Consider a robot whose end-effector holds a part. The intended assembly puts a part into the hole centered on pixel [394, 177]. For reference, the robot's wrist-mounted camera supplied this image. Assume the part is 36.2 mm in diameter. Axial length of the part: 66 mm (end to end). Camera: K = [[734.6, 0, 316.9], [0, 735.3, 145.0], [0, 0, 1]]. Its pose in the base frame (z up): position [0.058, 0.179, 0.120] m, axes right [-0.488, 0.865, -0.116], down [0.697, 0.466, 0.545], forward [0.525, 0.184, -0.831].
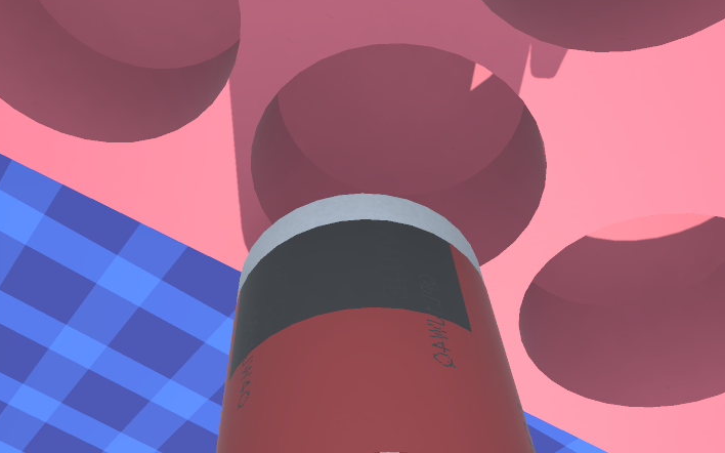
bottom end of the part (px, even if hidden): (359, 285)
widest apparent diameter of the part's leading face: 211 px
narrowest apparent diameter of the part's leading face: 162 px
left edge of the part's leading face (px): (253, 283)
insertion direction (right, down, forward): [0.12, -0.54, 0.83]
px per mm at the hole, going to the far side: 5.7
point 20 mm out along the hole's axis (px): (390, 273)
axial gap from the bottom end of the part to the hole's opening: 4 mm
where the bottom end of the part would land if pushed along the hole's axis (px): (361, 267)

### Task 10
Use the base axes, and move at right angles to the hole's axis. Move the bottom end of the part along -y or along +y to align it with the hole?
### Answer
-y

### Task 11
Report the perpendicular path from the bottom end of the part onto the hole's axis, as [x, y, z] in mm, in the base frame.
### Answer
[-17.5, -5.0, 0.0]

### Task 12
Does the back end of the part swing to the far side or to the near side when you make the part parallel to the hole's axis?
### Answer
far side

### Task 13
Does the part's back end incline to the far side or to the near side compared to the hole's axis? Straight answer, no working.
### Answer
near side

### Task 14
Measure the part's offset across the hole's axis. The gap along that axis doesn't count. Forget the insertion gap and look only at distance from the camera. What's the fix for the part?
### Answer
Move it toward the camera.

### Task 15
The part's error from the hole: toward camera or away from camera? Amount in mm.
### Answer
Away from camera, 18 mm.

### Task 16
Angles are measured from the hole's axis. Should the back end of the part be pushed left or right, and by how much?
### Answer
Left, 7°

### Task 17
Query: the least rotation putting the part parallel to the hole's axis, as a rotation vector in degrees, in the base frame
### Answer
[4, 6, 0]

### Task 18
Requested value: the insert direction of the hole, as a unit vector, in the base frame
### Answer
[0.00, 0.00, -1.00]
